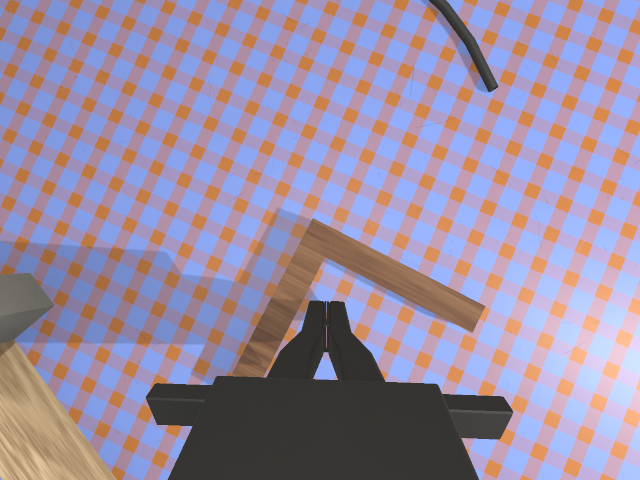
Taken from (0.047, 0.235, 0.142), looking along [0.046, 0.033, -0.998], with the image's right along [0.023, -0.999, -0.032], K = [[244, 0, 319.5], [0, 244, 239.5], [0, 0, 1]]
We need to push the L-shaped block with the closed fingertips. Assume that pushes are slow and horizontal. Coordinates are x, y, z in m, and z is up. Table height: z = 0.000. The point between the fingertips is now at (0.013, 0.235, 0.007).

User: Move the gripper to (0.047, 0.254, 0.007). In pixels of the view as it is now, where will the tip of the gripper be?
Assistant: (292, 249)

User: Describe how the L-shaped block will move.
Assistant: It slides, and turns clockwise by about 20° (seen from above).

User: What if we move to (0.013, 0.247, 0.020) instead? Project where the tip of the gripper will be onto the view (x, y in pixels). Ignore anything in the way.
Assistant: (302, 319)
